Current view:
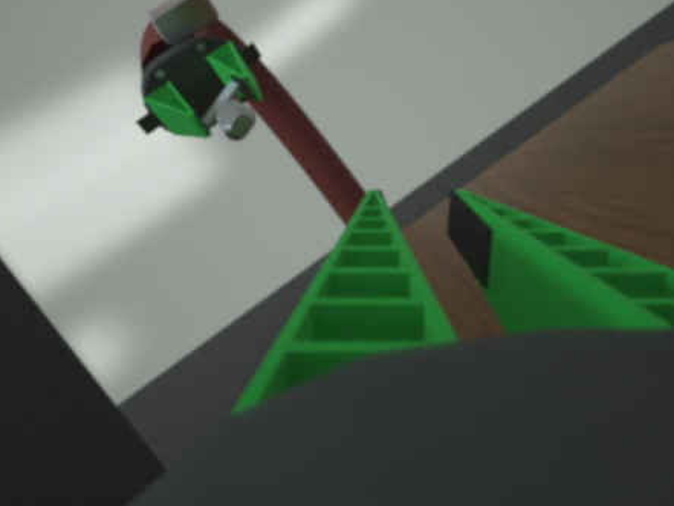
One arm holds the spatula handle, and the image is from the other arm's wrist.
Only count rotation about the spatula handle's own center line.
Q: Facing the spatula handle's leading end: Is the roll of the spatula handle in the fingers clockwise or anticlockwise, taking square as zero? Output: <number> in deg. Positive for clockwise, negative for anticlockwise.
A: -18.0

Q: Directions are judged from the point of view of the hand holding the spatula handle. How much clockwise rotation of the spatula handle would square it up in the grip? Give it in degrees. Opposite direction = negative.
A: -18.0
